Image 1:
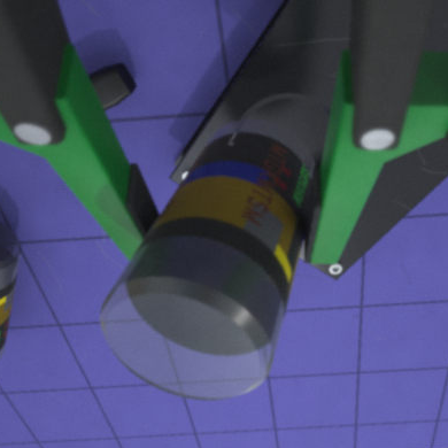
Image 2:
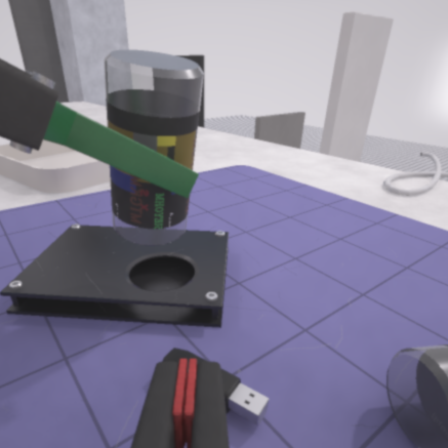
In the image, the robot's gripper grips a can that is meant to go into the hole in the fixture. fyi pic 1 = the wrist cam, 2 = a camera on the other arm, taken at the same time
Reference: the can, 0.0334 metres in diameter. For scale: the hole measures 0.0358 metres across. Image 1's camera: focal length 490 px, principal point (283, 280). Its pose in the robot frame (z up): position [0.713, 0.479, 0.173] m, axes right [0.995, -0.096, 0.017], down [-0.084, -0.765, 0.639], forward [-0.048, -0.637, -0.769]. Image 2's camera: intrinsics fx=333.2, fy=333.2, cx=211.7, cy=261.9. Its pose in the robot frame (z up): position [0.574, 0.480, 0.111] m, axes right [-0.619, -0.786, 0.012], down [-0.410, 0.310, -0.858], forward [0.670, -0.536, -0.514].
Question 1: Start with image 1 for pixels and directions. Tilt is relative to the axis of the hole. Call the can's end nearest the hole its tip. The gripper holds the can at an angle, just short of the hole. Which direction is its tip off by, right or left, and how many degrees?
Right, 11 degrees
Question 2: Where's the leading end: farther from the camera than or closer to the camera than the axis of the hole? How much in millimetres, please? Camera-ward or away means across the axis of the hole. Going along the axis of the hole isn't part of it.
8.2 mm closer
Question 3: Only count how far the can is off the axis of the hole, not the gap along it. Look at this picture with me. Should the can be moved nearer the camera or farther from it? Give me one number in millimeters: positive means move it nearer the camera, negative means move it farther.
-8.2 mm
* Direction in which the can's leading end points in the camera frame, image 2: [-0.14, 0.76, 0.63]
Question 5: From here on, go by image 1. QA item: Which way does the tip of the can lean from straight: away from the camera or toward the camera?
The tip leans 2° toward the camera.
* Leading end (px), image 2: (150, 226)
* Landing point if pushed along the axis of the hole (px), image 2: (155, 282)
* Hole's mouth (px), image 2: (162, 269)
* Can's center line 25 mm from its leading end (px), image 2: (151, 176)
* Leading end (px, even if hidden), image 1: (260, 172)
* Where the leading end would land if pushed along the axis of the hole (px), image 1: (262, 128)
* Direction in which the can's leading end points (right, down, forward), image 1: [0.18, -0.65, 0.74]
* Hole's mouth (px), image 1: (288, 151)
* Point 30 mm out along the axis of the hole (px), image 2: (158, 218)
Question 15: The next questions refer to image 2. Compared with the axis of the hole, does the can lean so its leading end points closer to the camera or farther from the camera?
Farther
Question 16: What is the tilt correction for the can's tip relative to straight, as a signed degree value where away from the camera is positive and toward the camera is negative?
-10°
